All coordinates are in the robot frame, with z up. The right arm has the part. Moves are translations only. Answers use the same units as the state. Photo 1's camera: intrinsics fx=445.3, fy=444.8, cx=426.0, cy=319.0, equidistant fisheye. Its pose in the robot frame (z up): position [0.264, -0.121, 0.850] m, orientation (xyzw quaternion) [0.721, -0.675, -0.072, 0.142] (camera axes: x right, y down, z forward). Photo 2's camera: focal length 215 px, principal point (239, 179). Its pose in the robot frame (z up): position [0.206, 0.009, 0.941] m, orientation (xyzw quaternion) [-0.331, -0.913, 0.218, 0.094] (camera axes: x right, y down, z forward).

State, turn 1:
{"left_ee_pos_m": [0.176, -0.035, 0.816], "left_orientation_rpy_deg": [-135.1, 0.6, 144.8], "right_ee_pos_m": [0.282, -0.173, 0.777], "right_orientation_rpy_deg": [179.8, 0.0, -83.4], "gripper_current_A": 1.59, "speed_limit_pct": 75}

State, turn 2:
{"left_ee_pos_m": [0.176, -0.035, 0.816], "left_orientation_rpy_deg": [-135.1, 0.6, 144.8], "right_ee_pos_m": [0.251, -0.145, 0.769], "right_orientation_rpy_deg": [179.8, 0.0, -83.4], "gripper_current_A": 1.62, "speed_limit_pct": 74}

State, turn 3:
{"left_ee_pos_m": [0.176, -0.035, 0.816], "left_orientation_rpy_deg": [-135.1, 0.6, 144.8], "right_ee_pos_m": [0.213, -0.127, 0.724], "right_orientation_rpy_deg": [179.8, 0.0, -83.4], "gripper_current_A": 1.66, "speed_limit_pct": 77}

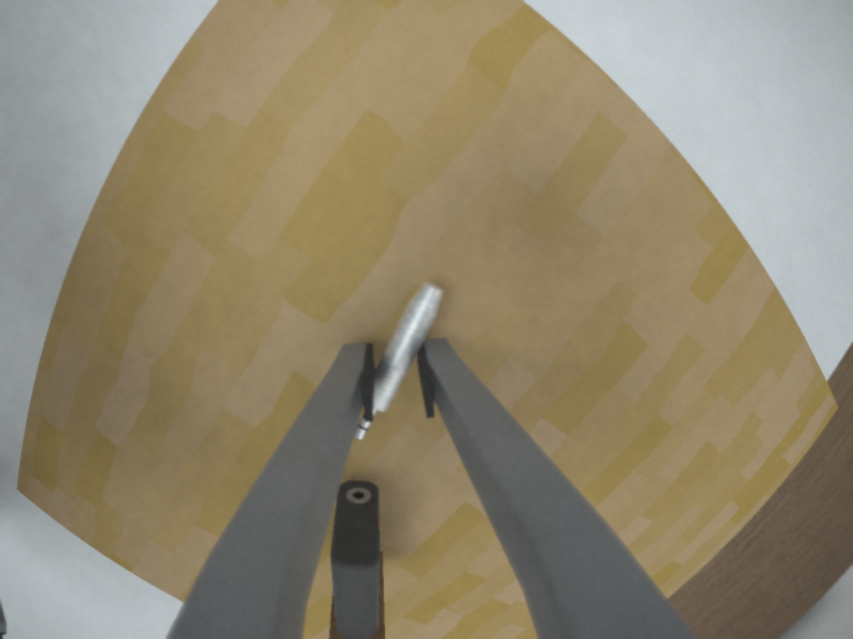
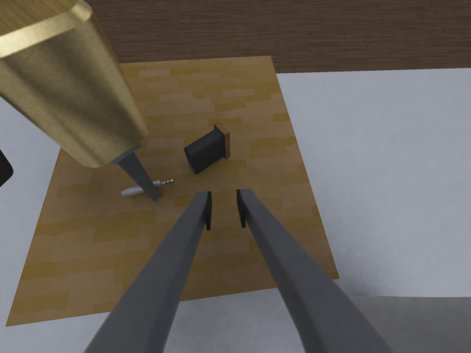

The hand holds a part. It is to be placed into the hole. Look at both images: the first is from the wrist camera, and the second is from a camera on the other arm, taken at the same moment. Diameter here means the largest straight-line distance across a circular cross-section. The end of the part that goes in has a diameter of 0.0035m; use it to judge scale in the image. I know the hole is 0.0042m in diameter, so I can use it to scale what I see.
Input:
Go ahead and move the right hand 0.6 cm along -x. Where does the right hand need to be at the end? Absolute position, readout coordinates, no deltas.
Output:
[0.207, -0.127, 0.724]
